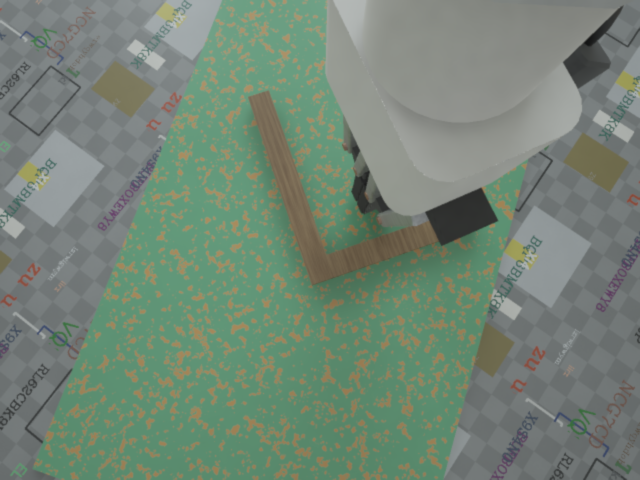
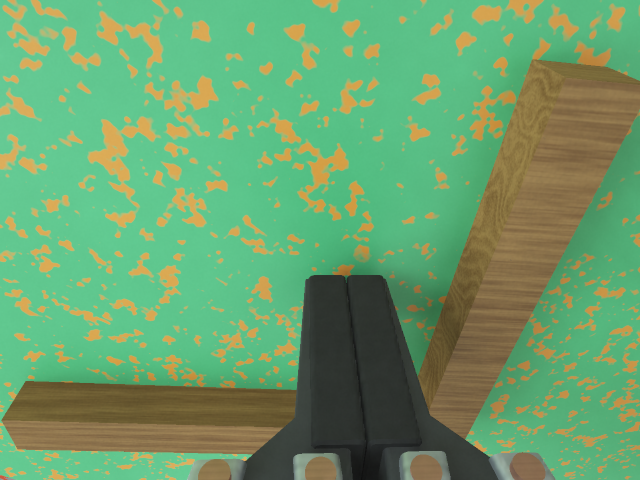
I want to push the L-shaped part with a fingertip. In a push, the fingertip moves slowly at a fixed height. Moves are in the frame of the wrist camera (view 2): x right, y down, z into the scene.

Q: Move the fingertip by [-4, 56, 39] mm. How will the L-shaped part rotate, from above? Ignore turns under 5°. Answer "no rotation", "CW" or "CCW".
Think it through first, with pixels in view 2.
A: The push goes from [343, 309] to [325, 455].
In view 2, it goes mostly down.
The center of mass is at [340, 371].
The push's line passes through the center of mass.
Pushing down, through the center of mass, slides it with almost no turn.
Answer: no rotation

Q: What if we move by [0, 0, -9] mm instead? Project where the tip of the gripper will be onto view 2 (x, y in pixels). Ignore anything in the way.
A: [345, 315]
